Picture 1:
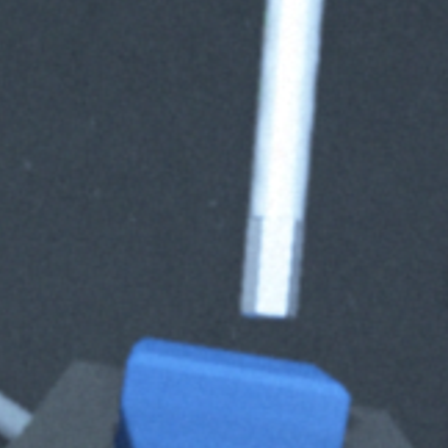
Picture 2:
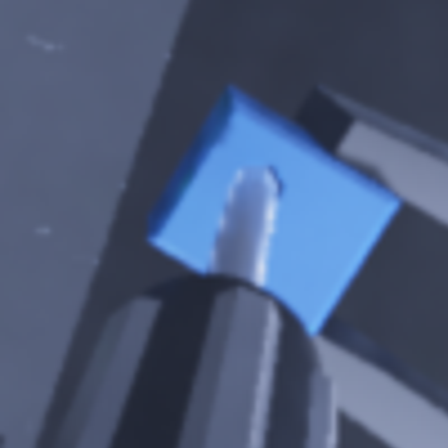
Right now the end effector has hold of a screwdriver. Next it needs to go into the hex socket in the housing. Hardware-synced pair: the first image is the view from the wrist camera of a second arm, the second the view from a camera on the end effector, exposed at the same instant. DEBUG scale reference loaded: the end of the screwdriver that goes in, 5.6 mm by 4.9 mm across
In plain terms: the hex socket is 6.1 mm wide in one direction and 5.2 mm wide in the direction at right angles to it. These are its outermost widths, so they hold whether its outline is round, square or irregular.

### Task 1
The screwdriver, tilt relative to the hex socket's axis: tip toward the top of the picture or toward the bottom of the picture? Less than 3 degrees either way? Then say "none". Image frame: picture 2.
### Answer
none

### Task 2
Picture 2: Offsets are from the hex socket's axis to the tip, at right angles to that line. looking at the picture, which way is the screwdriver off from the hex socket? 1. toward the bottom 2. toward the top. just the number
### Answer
2

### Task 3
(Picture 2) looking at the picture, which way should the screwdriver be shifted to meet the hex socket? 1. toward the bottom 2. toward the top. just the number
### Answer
1

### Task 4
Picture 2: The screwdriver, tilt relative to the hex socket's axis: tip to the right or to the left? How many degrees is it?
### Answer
6 degrees right
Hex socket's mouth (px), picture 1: (257, 360)
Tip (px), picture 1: (268, 317)
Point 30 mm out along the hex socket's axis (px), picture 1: (308, 63)
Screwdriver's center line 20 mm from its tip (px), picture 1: (284, 121)
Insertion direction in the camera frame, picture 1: [-0.16, 0.98, 0.10]
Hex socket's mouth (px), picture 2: (259, 187)
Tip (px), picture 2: (254, 185)
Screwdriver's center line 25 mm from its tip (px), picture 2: (244, 230)
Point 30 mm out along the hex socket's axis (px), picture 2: (274, 231)
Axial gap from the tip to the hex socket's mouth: 4 mm
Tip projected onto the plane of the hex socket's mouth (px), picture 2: (252, 179)
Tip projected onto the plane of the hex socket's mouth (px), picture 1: (261, 360)

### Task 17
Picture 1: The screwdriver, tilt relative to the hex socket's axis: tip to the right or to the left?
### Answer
Right
